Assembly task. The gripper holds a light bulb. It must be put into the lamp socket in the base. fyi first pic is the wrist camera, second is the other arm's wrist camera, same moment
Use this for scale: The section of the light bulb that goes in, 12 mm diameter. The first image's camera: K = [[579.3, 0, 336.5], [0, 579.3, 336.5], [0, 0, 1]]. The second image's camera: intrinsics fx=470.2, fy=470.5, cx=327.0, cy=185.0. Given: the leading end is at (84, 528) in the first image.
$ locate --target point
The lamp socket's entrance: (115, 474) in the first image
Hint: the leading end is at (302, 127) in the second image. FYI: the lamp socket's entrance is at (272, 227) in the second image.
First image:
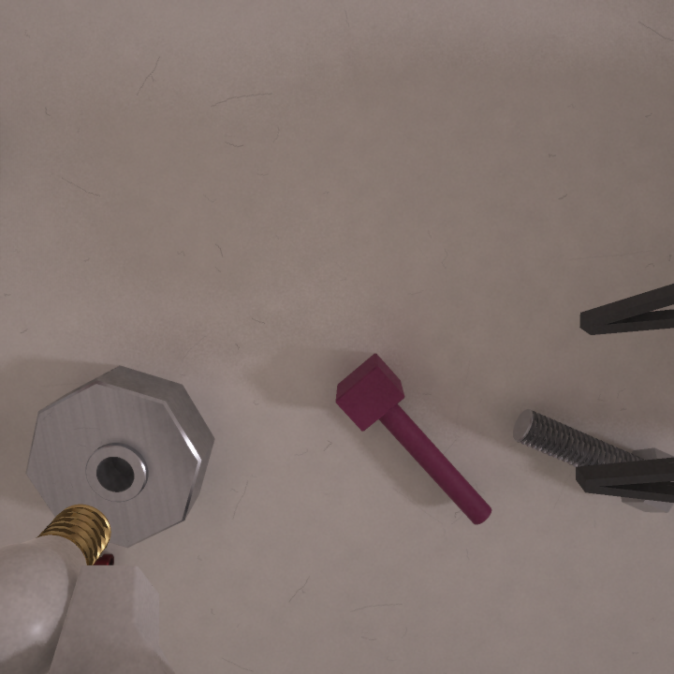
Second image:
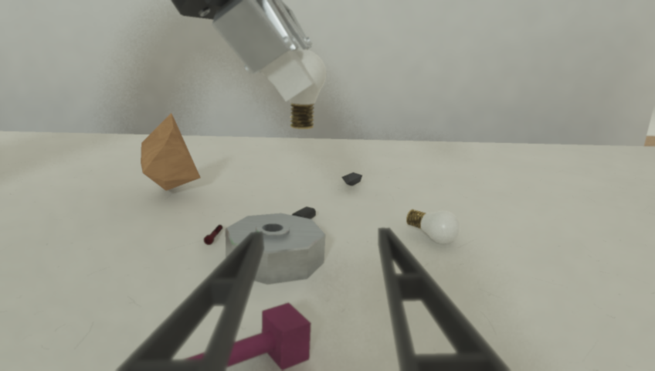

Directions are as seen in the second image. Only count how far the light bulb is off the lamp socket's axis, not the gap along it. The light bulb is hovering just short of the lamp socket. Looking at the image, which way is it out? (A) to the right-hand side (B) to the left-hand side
A

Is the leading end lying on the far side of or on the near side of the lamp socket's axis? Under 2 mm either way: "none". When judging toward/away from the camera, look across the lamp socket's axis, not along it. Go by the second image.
near side

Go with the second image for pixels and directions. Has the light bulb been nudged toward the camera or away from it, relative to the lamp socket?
Toward it

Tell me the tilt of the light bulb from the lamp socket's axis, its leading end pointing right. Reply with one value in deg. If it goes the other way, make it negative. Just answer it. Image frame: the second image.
0.9
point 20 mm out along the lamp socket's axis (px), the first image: (87, 505)
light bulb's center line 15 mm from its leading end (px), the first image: (46, 574)
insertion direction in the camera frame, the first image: [0.03, -0.21, 0.98]
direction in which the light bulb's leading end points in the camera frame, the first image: [0.03, -0.22, 0.97]
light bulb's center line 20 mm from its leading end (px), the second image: (302, 85)
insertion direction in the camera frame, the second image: [-0.05, 0.95, 0.30]
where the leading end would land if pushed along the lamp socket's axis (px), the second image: (297, 246)
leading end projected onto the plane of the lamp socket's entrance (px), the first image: (177, 420)

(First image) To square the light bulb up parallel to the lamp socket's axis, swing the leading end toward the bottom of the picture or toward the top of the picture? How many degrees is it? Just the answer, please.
0.9° down
